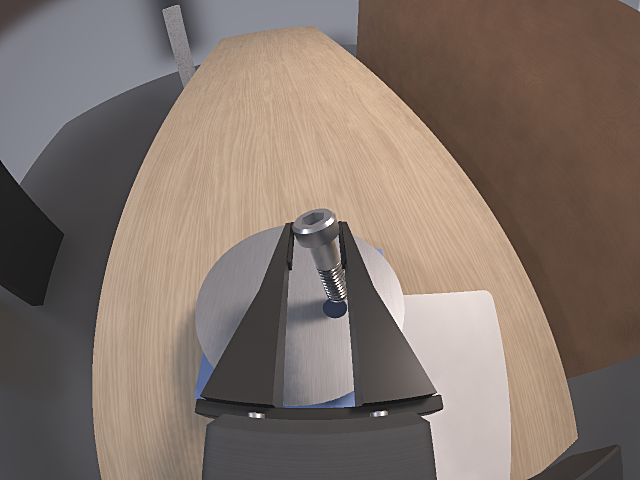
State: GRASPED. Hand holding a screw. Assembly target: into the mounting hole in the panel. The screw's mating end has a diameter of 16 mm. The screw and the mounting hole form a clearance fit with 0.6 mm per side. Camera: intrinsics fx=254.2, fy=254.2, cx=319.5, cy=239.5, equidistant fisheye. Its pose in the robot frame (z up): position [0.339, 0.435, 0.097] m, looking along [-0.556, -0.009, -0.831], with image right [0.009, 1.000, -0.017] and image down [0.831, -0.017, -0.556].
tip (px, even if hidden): (339, 294)
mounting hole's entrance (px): (335, 307)
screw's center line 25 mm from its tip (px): (329, 266)
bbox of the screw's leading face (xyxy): [328, 286, 349, 302]
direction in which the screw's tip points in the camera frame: [0.28, 0.81, 0.52]
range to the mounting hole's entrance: 17.9 cm
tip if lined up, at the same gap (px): (335, 299)
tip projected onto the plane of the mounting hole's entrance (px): (338, 302)

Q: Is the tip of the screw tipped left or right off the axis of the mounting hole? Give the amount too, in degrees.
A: 17 degrees right

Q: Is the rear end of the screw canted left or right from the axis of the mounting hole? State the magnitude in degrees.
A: 17 degrees left

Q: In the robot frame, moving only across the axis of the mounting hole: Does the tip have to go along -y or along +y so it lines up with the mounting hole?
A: -y

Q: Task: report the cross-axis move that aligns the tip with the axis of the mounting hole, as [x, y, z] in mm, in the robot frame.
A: [4.1, -2.5, 0.8]

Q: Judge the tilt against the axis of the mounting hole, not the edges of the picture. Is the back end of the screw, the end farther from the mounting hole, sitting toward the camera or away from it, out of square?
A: Away from it

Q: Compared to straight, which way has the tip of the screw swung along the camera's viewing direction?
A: Toward the camera

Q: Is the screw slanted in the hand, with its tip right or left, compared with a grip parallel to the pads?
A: right

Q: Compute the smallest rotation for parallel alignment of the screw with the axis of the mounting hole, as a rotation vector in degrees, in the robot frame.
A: [-15, 12, -3]

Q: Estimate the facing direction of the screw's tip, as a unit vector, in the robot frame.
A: [0.39, 0.26, -0.88]

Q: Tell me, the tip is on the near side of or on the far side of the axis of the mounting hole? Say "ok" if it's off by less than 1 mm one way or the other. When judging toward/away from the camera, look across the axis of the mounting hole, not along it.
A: far side

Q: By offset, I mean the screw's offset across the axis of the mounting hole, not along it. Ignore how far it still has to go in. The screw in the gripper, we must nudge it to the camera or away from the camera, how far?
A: To the camera, 4.4 mm.
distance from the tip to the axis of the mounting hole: 4.8 mm
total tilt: 20 degrees
